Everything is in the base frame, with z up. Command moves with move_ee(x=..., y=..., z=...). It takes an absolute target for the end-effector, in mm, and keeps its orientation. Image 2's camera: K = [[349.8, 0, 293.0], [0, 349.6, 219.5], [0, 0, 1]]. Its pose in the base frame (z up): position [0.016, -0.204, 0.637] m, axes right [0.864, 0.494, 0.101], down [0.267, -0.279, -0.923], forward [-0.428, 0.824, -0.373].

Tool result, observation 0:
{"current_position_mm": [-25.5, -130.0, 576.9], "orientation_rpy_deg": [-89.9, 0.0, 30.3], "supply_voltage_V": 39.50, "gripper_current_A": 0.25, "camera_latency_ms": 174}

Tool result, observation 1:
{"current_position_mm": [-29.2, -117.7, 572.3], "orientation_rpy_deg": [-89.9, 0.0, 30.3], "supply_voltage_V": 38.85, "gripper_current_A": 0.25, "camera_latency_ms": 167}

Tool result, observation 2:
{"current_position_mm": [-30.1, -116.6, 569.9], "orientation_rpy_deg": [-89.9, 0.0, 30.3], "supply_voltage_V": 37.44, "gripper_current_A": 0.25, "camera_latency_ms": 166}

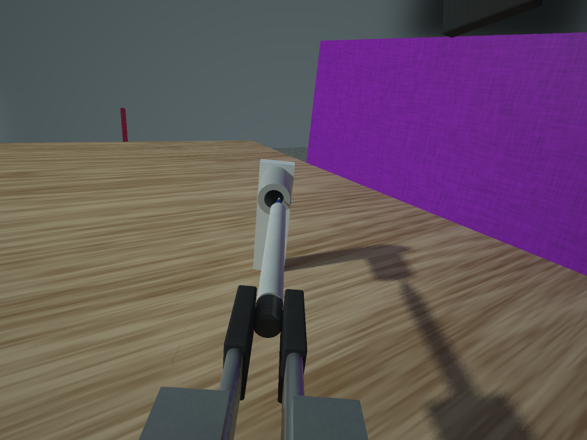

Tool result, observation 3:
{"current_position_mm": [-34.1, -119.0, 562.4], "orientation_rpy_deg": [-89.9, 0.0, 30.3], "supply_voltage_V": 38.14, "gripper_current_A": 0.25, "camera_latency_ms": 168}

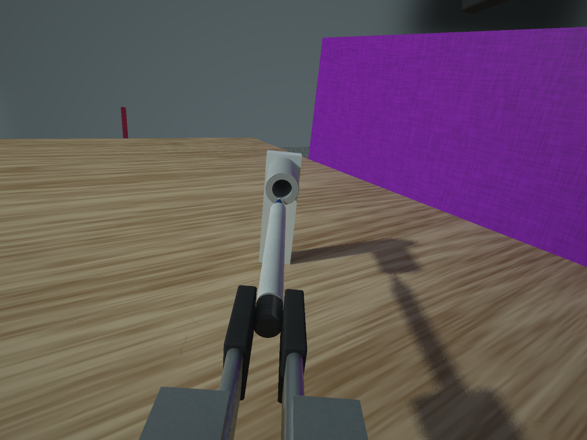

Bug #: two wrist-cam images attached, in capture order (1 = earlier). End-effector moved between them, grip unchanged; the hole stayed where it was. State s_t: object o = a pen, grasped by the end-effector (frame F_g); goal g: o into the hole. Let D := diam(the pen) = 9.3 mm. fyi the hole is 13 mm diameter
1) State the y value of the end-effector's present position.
-119.0

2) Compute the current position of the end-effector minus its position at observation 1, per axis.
[-4.9, -1.3, -9.9]
